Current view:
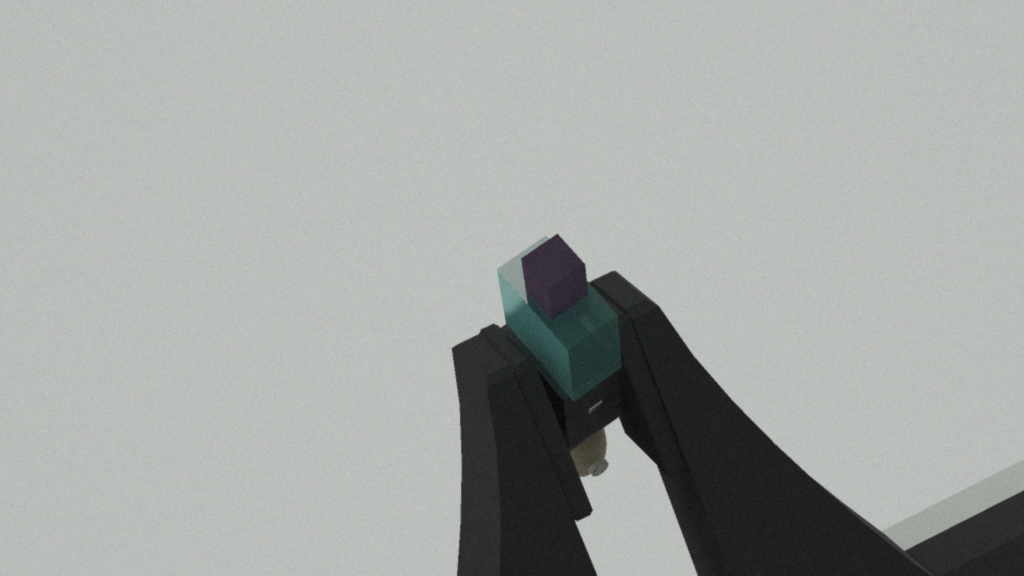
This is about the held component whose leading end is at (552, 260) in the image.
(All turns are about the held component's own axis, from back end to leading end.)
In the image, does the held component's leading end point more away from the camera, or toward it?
toward

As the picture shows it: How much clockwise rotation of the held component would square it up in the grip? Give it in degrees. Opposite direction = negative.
+10.4
